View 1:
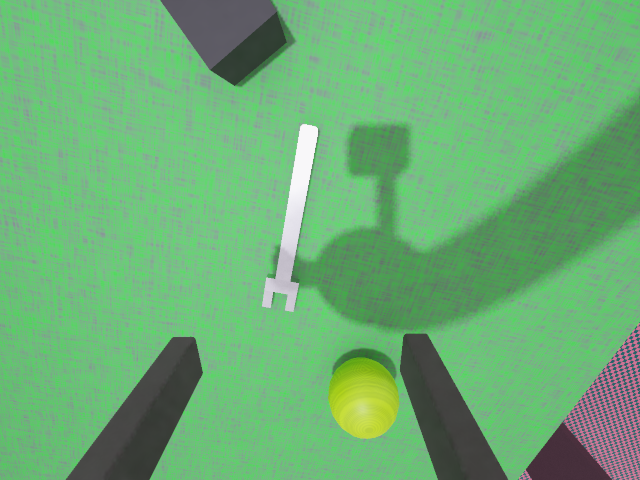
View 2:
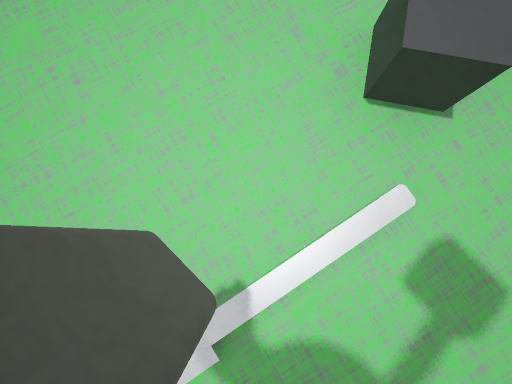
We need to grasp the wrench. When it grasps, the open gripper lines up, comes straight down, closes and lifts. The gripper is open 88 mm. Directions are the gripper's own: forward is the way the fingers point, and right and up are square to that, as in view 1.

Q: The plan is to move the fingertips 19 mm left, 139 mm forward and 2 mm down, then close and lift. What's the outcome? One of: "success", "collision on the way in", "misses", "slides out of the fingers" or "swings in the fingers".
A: misses
